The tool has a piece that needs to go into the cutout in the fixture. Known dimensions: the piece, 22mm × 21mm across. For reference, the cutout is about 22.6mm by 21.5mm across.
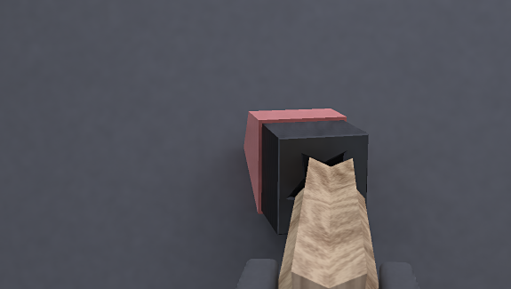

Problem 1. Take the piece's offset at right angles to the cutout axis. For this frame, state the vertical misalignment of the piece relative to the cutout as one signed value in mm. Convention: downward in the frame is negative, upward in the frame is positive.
+1.0 mm
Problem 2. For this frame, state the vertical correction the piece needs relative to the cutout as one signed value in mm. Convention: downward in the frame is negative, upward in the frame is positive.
-1.0 mm
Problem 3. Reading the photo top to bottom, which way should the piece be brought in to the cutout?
Toward the bottom
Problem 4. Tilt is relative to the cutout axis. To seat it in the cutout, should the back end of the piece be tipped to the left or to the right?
right
